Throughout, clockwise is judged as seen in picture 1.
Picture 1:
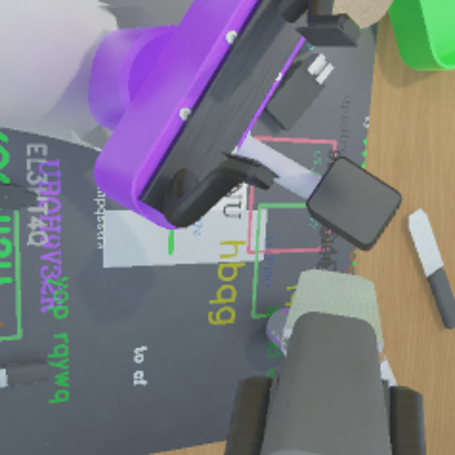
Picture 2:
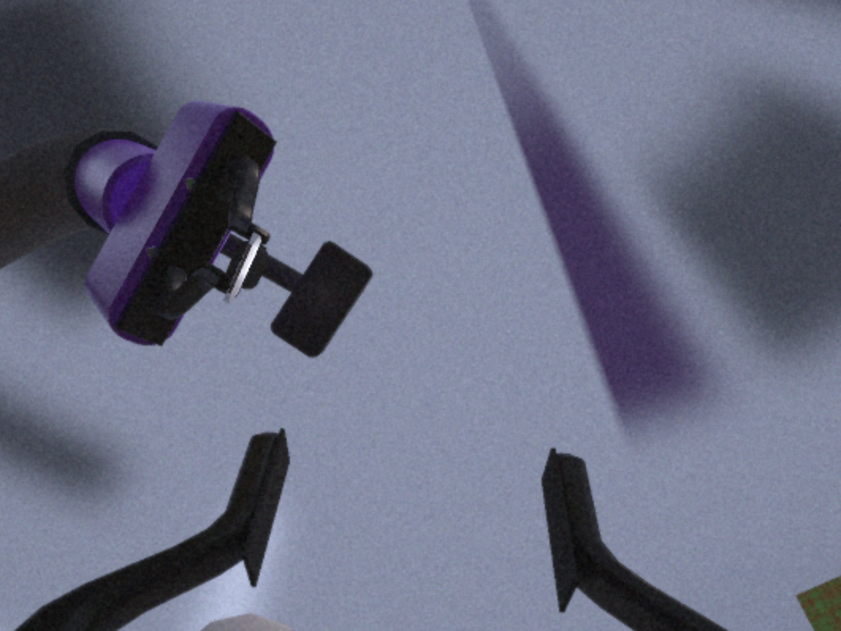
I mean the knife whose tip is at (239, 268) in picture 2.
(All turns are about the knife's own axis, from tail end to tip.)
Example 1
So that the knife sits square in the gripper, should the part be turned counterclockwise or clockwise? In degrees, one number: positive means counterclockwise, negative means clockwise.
5
